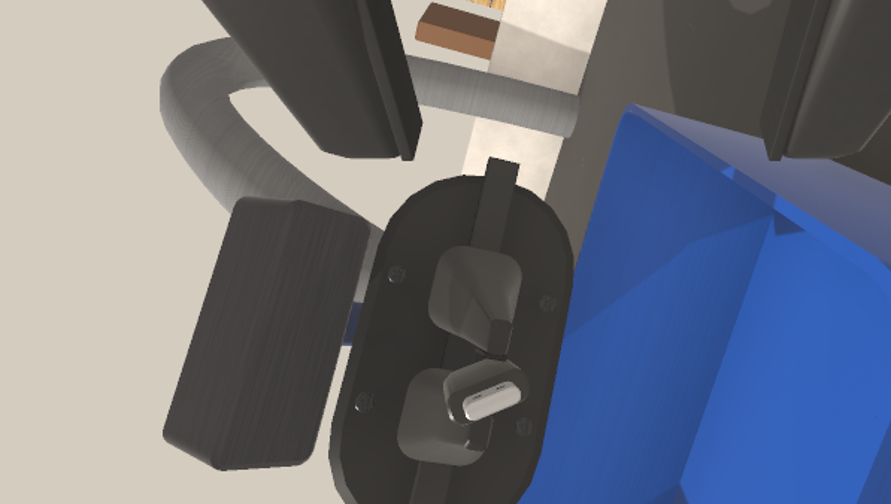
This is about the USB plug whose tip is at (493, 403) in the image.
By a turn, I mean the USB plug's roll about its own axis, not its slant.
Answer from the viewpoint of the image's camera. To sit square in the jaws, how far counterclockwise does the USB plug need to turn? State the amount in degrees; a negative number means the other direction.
-31.0
